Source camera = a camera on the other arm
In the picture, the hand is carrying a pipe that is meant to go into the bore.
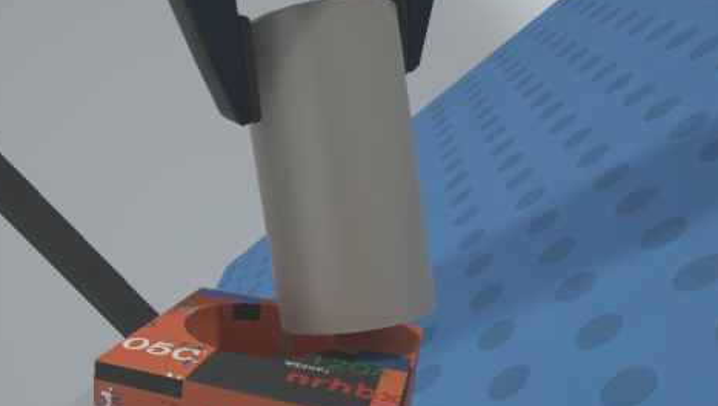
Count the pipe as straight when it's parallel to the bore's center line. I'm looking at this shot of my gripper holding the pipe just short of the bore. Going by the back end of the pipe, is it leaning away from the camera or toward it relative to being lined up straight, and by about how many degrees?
Away from the camera, 8°
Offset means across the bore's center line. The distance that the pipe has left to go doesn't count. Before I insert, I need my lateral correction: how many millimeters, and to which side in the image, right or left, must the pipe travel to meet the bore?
19.7 mm, left
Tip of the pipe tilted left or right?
Right
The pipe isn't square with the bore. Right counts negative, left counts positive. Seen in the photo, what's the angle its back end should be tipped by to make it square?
-15°
